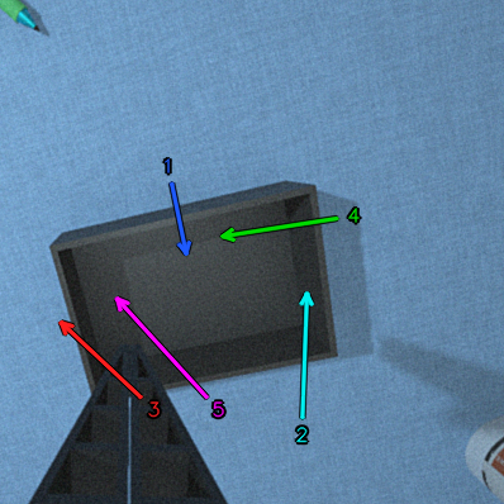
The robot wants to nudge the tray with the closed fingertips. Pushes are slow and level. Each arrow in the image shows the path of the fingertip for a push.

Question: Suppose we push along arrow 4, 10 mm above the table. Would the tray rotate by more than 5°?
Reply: Yes
